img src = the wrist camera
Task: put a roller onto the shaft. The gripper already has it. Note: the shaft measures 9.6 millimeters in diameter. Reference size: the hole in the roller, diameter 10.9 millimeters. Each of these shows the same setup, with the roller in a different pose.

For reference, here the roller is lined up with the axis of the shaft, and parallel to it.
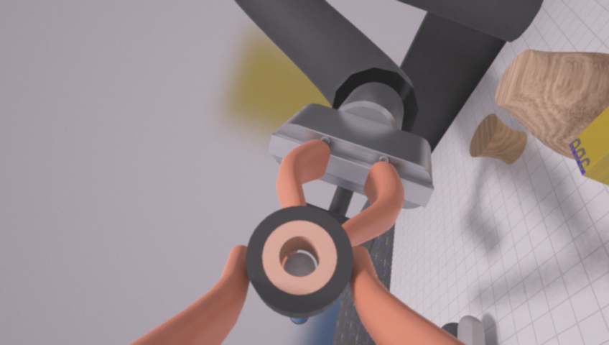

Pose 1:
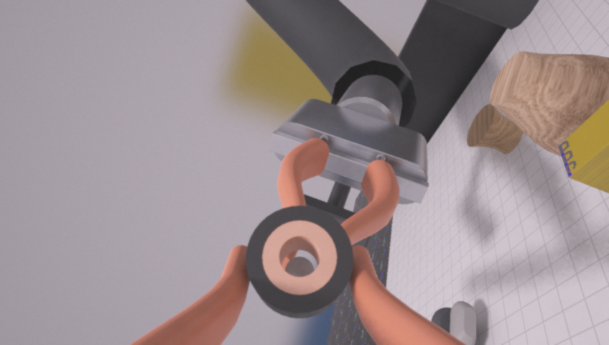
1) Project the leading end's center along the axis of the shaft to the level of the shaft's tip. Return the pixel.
(299, 273)

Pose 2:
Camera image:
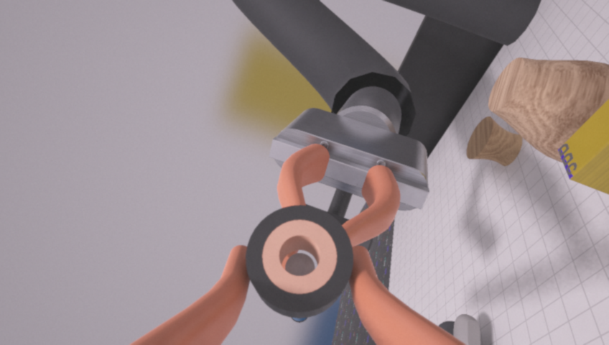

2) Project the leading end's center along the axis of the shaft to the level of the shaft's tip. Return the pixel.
(299, 273)

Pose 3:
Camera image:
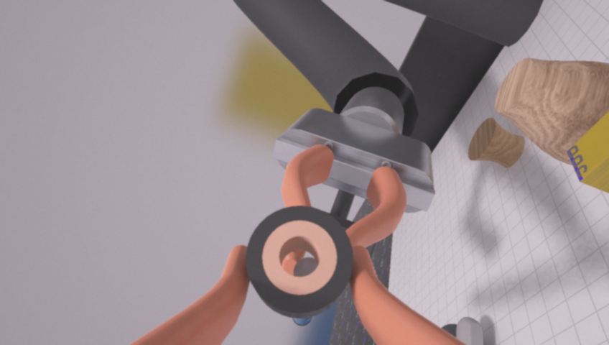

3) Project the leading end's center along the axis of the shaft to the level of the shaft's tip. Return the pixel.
(299, 271)

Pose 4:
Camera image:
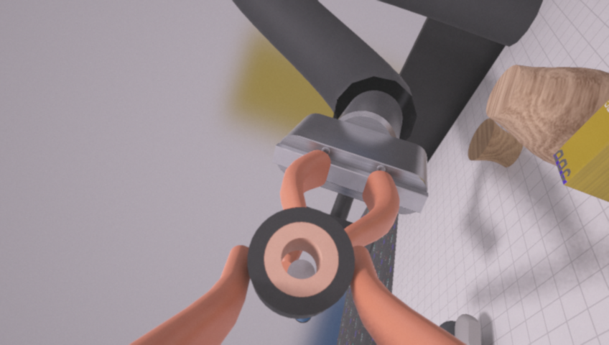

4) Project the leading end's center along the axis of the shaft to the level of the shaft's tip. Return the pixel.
(299, 277)

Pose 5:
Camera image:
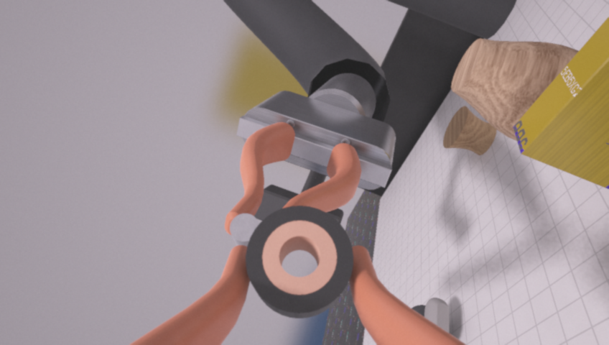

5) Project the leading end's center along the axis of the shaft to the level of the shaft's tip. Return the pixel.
(299, 272)

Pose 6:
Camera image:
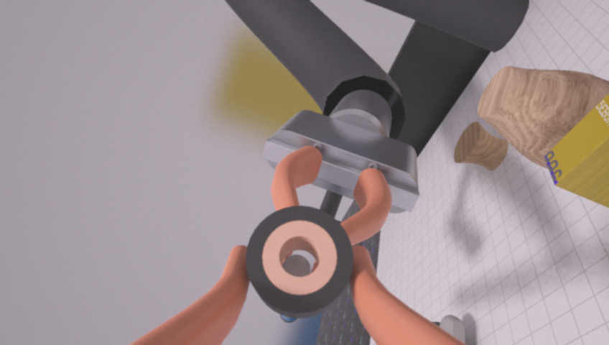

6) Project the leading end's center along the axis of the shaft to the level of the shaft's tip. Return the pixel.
(298, 274)

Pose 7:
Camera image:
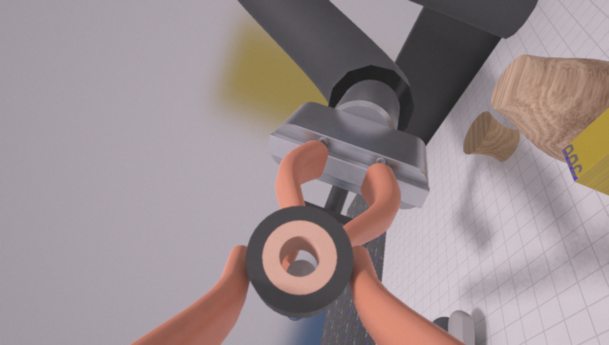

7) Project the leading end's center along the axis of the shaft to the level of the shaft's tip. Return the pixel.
(299, 270)
